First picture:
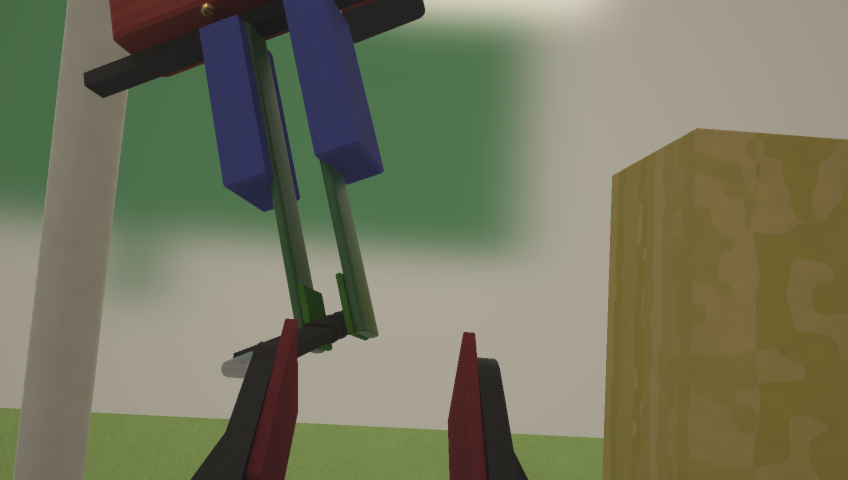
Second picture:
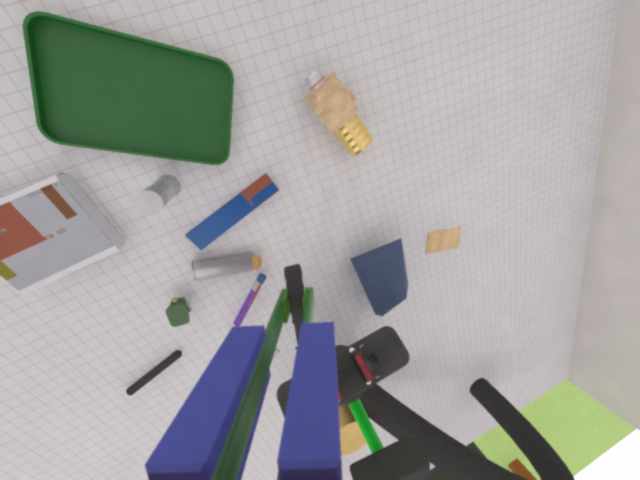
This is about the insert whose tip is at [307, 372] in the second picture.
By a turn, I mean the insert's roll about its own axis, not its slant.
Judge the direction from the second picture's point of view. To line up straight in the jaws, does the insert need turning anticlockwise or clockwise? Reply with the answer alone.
Clockwise

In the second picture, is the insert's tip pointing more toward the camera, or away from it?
Away
